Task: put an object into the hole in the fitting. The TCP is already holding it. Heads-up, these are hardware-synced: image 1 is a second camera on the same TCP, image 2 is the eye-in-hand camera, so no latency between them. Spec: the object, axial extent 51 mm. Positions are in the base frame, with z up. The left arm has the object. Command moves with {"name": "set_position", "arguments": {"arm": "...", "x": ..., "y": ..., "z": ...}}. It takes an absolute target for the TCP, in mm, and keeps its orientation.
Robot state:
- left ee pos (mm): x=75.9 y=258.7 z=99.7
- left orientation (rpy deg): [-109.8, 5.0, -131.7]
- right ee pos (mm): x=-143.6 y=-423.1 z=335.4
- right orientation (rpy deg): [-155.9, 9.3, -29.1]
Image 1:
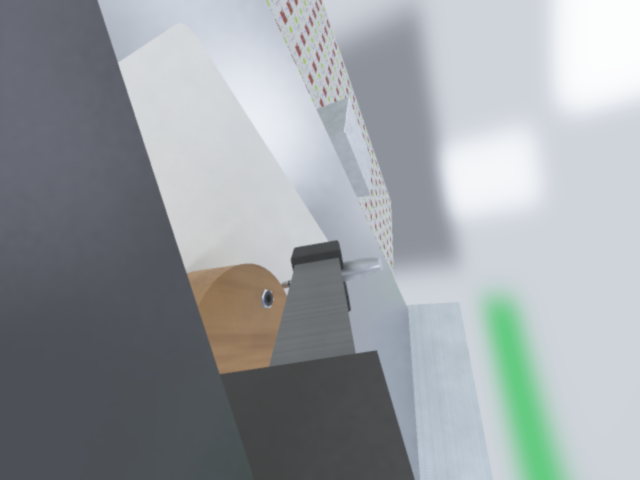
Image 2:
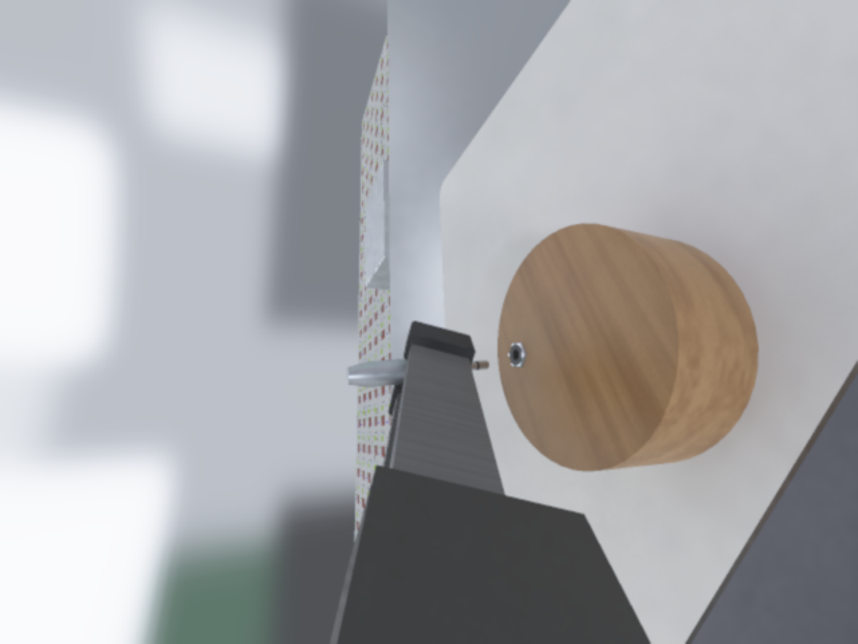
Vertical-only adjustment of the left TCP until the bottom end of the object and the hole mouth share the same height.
{"name": "set_position", "arguments": {"arm": "left", "x": 75.9, "y": 258.7, "z": 90.5}}

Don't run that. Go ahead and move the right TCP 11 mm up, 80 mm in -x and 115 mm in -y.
{"name": "set_position", "arguments": {"arm": "right", "x": -223.6, "y": -538.1, "z": 346.4}}
